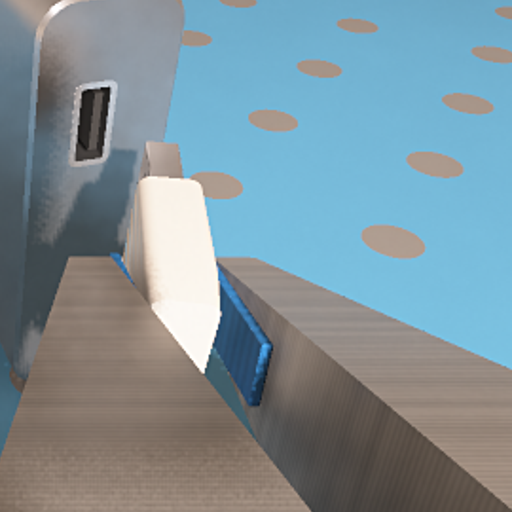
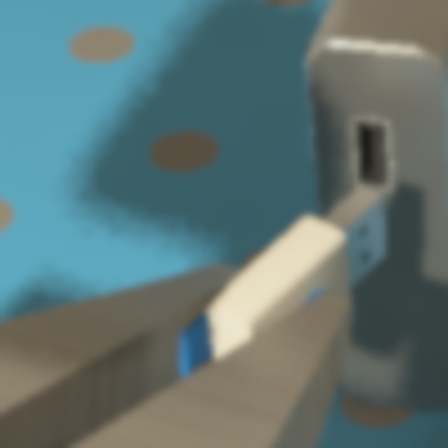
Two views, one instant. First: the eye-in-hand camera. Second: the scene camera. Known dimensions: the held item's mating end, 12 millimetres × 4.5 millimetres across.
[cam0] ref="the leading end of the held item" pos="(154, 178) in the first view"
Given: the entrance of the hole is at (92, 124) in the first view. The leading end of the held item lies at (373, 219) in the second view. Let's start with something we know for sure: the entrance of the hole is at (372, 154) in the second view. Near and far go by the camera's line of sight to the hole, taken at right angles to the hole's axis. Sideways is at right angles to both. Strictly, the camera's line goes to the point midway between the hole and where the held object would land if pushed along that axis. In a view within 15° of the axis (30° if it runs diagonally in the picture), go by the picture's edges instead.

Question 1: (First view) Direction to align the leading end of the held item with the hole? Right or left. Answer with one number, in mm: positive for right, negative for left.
-1.5

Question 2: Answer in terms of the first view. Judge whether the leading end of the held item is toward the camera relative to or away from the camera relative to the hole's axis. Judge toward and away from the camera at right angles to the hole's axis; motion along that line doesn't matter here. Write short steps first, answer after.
The first view: tip at (154, 178), hole at (92, 124)
The second view: tip at (373, 219), hole at (372, 154)
Let g be the gap along the axis, d the offset away from the first view's camera, and s the offset to the right in the first view
s ≈ 1.5 mm
In the first view it looks 11.6 mm out along the axis: 0.61 g + 0.8 d - 0.01 s = 11.6
In the second view it looks 3.7 mm across the axis (right is positive): 0.87 d + 0.49 s = 3.7
Solving: g = 14.6 mm, d = 3.4 mm
Final answer: away

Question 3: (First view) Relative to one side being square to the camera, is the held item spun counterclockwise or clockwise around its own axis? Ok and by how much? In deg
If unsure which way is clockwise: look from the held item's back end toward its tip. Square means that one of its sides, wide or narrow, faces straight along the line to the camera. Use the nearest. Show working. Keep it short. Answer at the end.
Across its tip, its midline runs from (138, 177) to (170, 179)
Square to the camera, that would run from (138, 180) to (170, 176)
So it's rolled about 15° clockwise
Final answer: clockwise, 15°

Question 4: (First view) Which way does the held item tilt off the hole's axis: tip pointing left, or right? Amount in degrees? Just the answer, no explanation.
right, 18°
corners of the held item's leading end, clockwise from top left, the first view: (145, 140), (179, 142), (162, 214), (131, 211)
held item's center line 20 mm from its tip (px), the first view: (164, 263)
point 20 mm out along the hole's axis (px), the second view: (344, 230)
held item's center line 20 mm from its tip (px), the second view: (297, 290)
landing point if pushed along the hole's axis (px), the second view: (393, 164)
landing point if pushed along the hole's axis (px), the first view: (111, 131)
